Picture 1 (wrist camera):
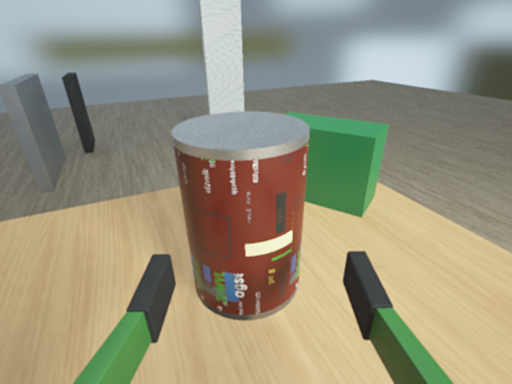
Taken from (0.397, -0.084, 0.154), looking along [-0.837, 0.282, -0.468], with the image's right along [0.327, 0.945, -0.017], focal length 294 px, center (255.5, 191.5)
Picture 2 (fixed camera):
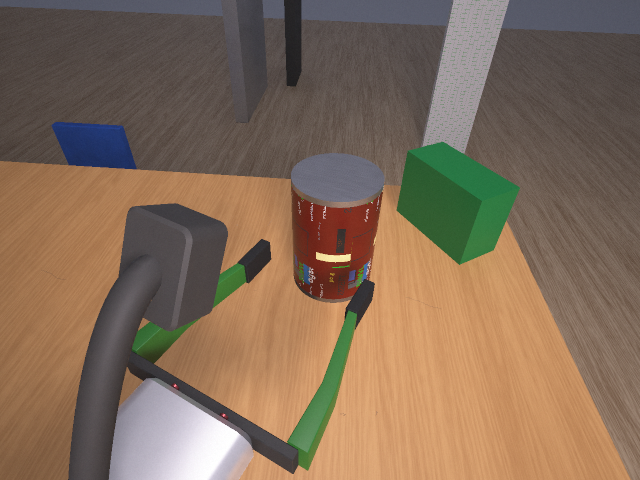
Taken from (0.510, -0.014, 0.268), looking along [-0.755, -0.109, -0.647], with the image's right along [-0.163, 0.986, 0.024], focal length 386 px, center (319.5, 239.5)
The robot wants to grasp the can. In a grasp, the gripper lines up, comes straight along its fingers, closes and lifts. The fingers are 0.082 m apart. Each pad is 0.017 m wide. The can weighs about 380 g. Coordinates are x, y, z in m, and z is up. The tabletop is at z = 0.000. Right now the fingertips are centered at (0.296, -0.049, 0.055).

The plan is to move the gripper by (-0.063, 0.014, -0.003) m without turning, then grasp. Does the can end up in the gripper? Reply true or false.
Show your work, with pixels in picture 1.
Open fingertips: (186, 207) and (307, 205)
Their height above the table: 0.052 m
Way in: clear.
The fingers overlap it by 0.050 m from their tips.
Width at the pads: 0.073 m
Once gripped, the pads press on it head-on.
Weight: about 380 g
Center of mass: (244, 212)
The pads can hold that.
Answer: true

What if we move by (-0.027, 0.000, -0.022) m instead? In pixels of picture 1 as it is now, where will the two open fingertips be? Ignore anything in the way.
(175, 267) and (313, 265)

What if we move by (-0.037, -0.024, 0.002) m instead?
(122, 233) and (268, 231)

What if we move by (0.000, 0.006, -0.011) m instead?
(189, 282) and (352, 280)

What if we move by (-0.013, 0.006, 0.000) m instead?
(182, 250) and (339, 247)

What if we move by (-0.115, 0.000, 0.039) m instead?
(151, 128) and (261, 126)

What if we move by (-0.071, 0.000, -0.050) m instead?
(174, 257) and (282, 255)

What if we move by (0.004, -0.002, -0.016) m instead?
(175, 300) and (342, 298)

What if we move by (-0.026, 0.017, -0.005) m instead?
(200, 238) and (342, 236)
